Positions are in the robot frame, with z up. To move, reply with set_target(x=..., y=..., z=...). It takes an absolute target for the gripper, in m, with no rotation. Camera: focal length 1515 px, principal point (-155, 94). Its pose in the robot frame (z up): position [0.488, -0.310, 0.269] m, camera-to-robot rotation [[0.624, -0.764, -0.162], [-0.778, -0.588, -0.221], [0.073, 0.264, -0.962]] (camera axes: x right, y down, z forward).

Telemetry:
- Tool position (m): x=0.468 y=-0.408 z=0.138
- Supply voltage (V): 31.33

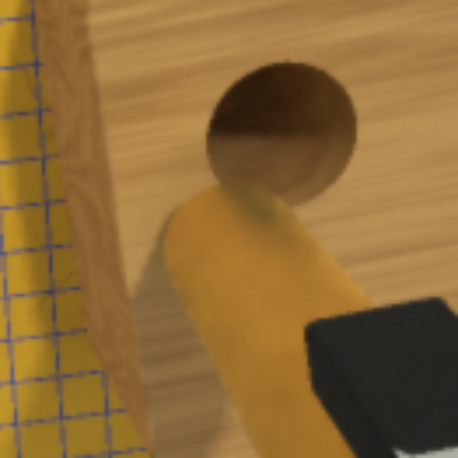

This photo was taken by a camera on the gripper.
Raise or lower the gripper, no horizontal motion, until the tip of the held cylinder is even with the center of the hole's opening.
set_target(x=0.468, y=-0.408, z=0.134)
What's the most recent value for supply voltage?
31.33 V
